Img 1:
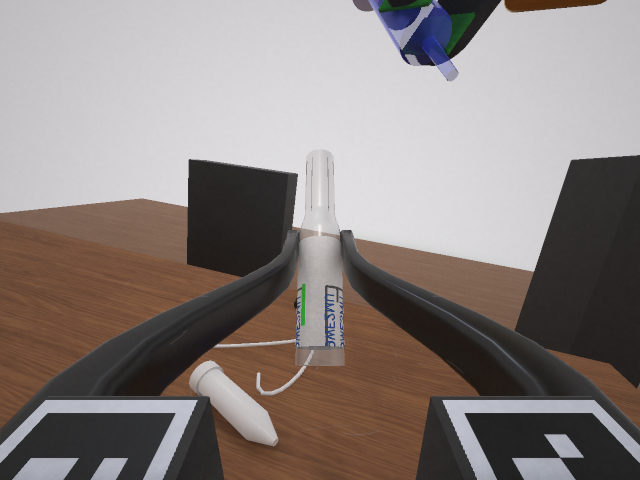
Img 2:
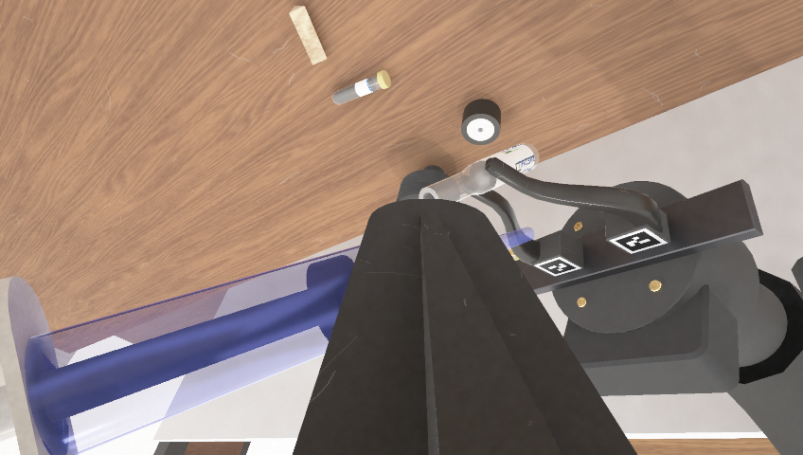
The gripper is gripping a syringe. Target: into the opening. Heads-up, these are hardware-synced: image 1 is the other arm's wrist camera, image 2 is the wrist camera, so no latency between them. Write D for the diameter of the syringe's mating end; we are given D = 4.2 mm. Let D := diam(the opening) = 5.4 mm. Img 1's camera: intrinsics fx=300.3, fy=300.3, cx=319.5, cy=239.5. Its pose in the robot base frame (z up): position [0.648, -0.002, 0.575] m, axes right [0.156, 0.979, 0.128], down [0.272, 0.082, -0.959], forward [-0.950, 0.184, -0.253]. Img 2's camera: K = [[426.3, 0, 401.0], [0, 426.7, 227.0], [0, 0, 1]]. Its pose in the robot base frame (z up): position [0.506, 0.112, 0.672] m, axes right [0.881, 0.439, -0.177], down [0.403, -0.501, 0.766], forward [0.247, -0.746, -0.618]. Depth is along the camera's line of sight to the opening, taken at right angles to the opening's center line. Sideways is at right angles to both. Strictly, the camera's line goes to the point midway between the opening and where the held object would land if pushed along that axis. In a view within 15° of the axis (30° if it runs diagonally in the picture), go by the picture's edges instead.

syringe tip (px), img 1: (452, 75)
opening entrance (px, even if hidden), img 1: (320, 158)
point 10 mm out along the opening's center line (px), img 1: (320, 135)
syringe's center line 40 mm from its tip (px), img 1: (409, 16)
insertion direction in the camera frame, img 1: [0.00, 0.91, -0.41]
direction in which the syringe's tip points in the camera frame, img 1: [0.14, 0.82, -0.55]
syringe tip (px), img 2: (529, 233)
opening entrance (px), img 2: (429, 200)
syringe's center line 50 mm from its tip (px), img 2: (346, 295)
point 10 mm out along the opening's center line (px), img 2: (408, 209)
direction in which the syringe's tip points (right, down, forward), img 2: [0.83, -0.23, 0.50]
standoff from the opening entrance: 11.7 mm
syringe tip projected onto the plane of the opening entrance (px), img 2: (551, 218)
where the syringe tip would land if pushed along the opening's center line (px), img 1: (460, 105)
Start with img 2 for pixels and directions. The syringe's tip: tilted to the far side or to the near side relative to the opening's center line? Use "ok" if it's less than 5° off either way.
near side
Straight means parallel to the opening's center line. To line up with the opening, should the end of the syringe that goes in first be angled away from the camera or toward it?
away
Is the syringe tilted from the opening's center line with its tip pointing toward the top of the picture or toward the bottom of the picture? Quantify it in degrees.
down, 10°
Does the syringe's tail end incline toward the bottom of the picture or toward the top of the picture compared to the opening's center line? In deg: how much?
up, 10°
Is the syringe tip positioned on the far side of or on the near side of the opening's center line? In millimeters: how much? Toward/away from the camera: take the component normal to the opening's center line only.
near side, 37.3 mm
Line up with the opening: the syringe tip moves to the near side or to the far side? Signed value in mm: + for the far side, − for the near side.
37.3
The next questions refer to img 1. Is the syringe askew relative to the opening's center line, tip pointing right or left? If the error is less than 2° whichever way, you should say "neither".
right
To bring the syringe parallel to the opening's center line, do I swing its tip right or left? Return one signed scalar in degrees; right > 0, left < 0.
-10
